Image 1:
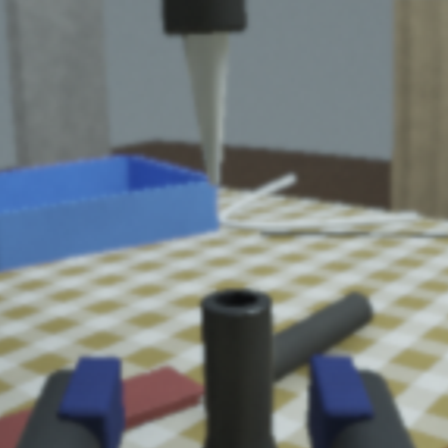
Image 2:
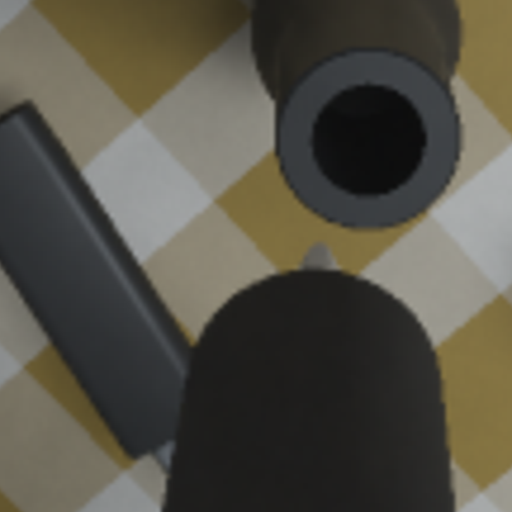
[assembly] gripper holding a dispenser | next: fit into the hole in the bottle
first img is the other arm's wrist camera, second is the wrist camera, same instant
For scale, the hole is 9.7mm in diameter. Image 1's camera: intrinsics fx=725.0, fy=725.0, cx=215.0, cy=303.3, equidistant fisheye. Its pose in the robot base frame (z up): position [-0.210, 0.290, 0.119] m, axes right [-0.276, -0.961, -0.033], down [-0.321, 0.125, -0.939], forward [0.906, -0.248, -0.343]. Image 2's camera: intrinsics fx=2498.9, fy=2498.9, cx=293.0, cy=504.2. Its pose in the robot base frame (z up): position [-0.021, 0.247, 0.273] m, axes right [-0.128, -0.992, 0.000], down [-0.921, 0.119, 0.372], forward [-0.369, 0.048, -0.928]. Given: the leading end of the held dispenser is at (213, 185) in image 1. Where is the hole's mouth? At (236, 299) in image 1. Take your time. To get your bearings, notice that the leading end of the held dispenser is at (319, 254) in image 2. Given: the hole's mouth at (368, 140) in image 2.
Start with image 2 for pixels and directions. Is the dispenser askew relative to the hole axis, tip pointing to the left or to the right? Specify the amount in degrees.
right, 1.2 degrees
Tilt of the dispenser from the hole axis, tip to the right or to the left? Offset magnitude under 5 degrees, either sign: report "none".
none
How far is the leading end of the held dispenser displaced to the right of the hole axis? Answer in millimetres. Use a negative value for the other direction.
-4.4
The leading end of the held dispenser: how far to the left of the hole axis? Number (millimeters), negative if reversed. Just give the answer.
4.4
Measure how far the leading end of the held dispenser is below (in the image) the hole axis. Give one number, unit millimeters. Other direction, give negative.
2.6
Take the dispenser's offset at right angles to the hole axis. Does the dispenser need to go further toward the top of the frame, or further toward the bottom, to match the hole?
Further toward the top
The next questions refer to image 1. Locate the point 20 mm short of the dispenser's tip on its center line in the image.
(208, 85)
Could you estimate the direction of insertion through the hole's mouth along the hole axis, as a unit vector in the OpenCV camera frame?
[0.03, 0.94, 0.34]
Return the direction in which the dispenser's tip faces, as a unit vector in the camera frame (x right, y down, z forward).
[0.05, 0.94, 0.35]
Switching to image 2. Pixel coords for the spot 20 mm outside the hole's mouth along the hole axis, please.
(375, 202)
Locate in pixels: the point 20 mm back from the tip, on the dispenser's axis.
(316, 337)
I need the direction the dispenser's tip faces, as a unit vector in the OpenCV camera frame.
[0.02, -0.37, 0.93]
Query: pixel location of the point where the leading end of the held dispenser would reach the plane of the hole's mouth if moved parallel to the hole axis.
(316, 170)
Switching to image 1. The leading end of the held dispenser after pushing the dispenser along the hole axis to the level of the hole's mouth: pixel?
(217, 305)
